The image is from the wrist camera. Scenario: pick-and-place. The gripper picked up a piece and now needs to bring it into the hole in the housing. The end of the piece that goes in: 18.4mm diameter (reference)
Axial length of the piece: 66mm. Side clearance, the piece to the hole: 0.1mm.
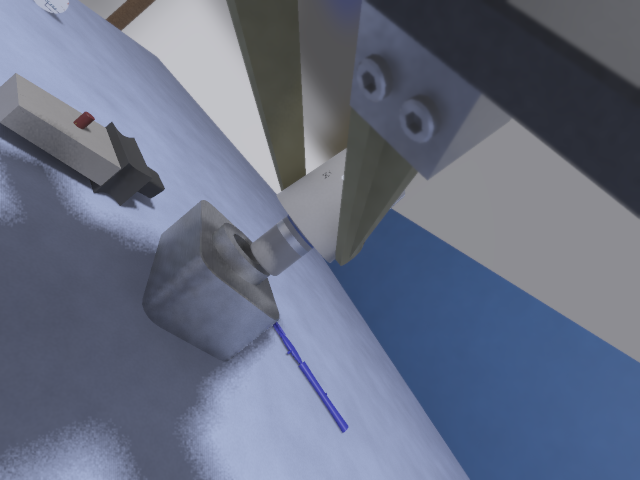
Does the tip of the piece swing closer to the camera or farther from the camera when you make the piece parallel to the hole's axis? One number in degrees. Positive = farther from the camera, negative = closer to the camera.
-1
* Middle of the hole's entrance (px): (248, 248)

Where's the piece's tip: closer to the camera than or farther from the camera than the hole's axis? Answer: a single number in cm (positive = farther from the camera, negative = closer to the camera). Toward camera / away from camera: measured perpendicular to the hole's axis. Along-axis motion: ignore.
-0.6

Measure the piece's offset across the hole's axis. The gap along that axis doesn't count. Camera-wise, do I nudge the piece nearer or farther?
farther
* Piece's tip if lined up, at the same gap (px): (253, 244)
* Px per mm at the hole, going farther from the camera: 0.5
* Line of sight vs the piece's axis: 76°
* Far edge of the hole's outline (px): (252, 246)
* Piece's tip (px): (263, 260)
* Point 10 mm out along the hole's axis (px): (265, 235)
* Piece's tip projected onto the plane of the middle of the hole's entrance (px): (258, 264)
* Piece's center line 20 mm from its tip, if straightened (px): (297, 232)
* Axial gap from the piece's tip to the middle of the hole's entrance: 0.3 cm

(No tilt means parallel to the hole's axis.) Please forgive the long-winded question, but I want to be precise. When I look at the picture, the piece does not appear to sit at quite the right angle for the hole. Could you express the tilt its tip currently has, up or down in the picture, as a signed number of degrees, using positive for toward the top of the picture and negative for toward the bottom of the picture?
+2°
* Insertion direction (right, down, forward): [-0.77, 0.64, 0.04]
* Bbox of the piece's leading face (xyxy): [250, 245, 276, 276]
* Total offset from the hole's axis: 1.0 cm
